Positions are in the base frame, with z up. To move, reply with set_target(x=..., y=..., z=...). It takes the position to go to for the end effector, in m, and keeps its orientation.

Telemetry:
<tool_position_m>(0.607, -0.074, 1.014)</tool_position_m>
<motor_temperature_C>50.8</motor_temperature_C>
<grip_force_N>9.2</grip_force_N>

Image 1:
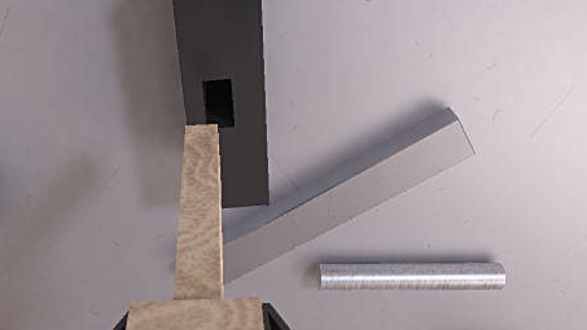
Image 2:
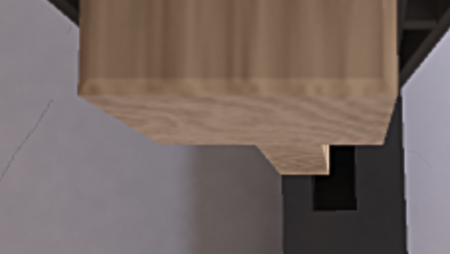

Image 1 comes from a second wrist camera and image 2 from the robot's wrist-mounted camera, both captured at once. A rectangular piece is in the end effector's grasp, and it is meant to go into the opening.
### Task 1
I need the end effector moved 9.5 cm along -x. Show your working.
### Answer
Now at (0.607, -0.074, 1.014)
Move by (-0.095, 0.000, 0.000)
x: 0.607 - 0.095 = 0.512
y: -0.074 + 0.000 = -0.074
z: 1.014 + 0.000 = 1.014
So: set_target(x=0.512, y=-0.074, z=1.014)
